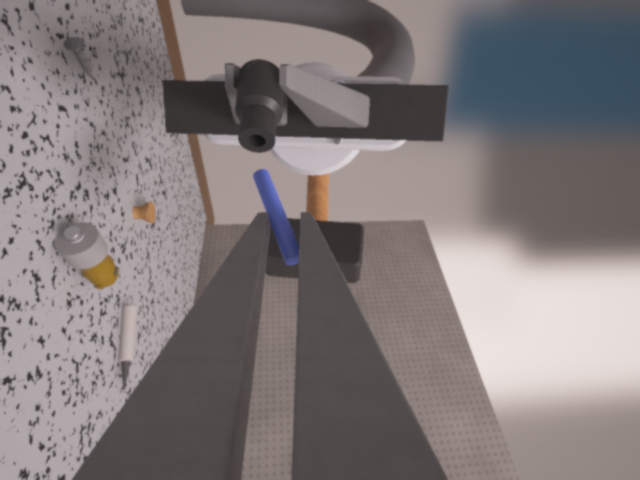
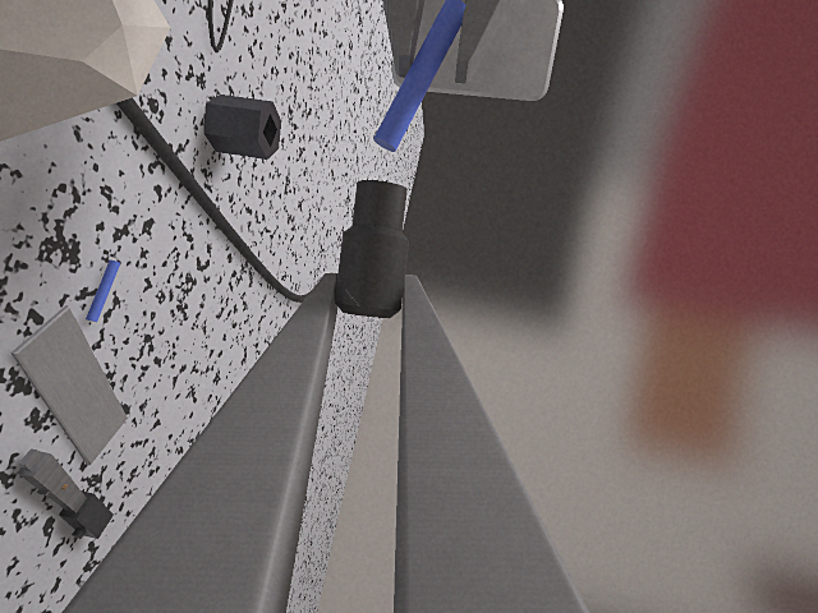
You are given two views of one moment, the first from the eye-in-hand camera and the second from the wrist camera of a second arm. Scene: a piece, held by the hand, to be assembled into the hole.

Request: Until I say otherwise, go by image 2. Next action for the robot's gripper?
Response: Tilt the piece's back end 21° to the left, pivoting on its tip. Move the piece 6.6 mm away from the viewer. Then guide it straight in.
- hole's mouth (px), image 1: [256, 140]
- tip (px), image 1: [260, 174]
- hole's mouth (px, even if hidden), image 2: [382, 186]
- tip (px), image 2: [384, 144]
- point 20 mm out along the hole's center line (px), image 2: [395, 77]
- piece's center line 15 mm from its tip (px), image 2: [424, 67]
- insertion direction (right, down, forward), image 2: [-0.12, 0.99, 0.03]
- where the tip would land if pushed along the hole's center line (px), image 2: [380, 178]
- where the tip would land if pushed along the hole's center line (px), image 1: [261, 157]
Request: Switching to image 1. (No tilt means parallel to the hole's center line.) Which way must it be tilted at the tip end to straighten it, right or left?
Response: right
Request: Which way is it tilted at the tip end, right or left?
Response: left
